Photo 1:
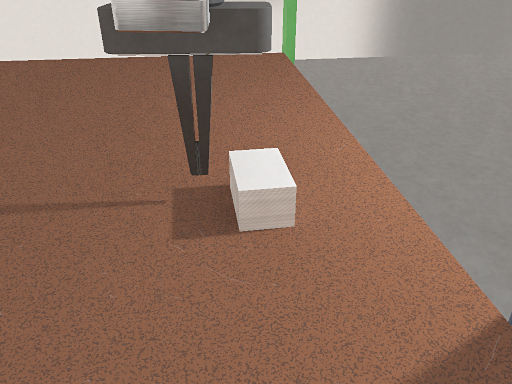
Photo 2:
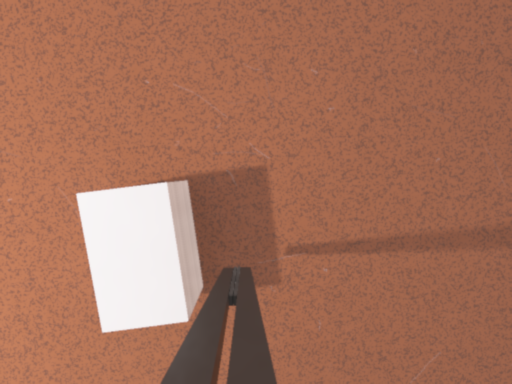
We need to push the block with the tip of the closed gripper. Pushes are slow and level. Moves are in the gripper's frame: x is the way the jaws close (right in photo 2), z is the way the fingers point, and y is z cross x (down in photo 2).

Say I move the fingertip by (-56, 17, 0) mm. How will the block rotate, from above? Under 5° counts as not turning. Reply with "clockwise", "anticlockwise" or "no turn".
clockwise

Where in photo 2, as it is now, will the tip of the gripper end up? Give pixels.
(157, 295)

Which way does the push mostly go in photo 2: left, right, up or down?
left

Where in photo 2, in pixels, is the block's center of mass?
(149, 247)

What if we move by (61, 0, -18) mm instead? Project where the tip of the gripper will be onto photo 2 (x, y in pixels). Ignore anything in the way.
(333, 282)

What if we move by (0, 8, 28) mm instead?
(239, 265)

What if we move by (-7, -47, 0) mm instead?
(226, 203)

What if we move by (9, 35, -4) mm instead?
(250, 321)

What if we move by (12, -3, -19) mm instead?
(255, 279)

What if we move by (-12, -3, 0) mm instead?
(220, 267)
